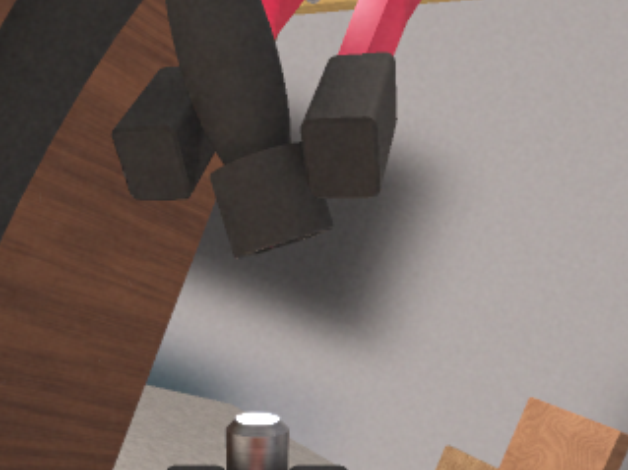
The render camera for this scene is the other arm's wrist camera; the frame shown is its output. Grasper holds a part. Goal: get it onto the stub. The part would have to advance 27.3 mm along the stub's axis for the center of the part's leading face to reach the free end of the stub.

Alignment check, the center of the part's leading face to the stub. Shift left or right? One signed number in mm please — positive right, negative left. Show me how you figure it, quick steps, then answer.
Leading end at (284, 244), stub at (257, 418)
Gap along the axis ≈ 27.3 mm
Pushed straight on, it lands at (282, 428)
Its miss has a component of 24.8 px right
Scale that way ≈ 6.51 px/mm
Offset = 24.8 / 6.51 = 3.8 mm
=> -3.8
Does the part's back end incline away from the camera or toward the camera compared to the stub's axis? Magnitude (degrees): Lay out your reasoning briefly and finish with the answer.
If it were straight, the part would be seen about 88° from end-on
It's seen about 92° from end-on
Its back end leans 92 - 88 = 4° away from the camera, so its leading end points toward the camera
=> away, 4°
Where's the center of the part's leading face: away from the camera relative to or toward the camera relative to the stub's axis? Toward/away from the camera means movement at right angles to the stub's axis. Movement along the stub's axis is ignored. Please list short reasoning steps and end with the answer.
Leading end at (284, 244), stub at (257, 418)
Gap along the axis ≈ 27.3 mm
Pushed straight on, it lands at (282, 428)
Its miss has a component of 9.2 px toward the camera
Scale that way ≈ 1.78 px/mm
Offset = 9.2 / 1.78 = 5.2 mm
=> toward
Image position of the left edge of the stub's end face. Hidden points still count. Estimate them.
(235, 418)
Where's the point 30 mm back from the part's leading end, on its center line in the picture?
(221, 35)
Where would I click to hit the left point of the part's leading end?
(234, 259)
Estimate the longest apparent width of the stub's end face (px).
43 px
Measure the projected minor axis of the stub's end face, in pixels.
12 px
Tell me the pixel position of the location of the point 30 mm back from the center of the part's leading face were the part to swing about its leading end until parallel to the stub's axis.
(286, 19)
